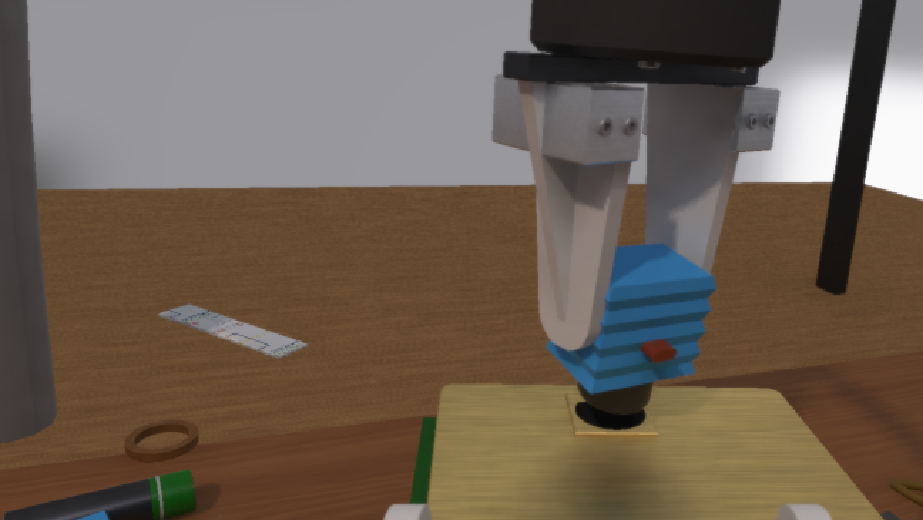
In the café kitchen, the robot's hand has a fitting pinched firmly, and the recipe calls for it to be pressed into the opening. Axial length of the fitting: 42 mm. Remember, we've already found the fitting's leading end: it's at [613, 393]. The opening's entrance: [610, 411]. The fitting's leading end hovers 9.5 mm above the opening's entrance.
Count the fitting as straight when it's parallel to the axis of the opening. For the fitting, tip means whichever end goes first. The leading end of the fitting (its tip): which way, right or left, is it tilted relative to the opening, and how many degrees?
Left, 5°

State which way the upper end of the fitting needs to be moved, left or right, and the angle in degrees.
Left, 5 degrees

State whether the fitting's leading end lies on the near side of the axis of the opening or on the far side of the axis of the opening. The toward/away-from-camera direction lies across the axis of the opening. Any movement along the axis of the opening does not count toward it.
near side

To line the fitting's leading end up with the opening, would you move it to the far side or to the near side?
far side

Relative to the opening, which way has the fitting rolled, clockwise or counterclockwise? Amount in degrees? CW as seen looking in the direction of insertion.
counterclockwise, 25 degrees

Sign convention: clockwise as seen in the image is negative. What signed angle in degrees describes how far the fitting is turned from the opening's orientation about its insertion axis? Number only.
25

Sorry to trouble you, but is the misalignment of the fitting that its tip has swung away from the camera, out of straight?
Yes

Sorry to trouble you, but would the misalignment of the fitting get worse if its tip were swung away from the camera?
Yes

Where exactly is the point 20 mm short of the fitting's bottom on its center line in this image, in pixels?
[625, 334]

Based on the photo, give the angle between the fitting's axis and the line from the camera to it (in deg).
58 degrees

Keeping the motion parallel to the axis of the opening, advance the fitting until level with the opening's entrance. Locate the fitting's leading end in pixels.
[610, 422]

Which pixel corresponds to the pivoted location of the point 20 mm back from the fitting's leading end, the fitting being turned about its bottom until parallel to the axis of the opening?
[619, 330]
